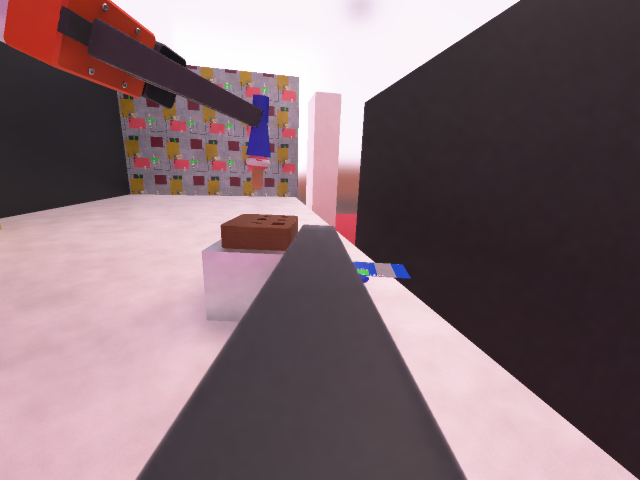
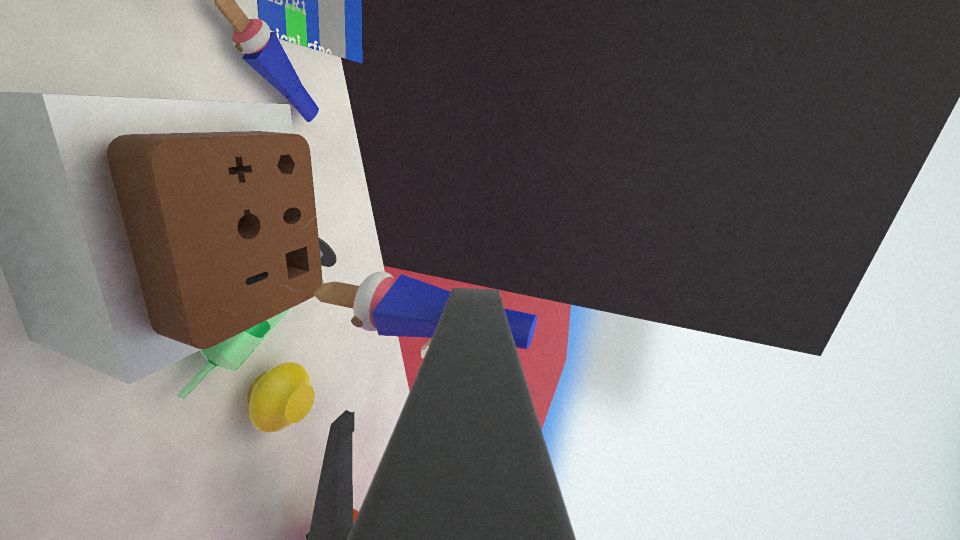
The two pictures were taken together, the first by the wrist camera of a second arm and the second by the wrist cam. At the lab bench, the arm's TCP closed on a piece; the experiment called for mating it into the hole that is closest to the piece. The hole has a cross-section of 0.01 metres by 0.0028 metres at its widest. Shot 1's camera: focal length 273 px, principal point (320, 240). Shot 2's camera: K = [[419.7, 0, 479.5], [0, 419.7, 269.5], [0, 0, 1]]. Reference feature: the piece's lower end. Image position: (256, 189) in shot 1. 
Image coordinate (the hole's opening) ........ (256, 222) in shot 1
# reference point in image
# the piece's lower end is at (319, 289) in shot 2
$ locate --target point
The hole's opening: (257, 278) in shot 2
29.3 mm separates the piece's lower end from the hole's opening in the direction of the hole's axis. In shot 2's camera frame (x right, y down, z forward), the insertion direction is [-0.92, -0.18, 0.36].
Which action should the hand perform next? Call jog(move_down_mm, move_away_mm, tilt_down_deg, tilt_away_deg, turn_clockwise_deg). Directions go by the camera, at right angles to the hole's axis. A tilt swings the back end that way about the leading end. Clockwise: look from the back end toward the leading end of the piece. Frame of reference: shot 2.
jog(1.4, 0.3, 2, -3, 19)
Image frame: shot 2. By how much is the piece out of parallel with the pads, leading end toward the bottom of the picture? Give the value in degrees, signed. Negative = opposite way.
1
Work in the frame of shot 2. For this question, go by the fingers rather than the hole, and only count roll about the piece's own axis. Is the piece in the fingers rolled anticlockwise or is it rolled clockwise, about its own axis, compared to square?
Anticlockwise
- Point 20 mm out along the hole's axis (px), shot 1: (256, 200)
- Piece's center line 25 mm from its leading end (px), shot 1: (258, 160)
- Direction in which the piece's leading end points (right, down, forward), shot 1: [-0.10, 0.97, 0.24]
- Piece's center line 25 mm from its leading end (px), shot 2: (382, 302)
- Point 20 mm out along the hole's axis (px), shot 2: (298, 288)
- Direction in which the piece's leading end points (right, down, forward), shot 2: [-0.94, -0.15, 0.30]
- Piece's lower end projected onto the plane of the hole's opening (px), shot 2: (257, 274)
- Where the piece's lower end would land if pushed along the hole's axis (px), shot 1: (257, 222)
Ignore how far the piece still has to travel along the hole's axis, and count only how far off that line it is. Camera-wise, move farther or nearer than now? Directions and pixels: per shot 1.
Nearer
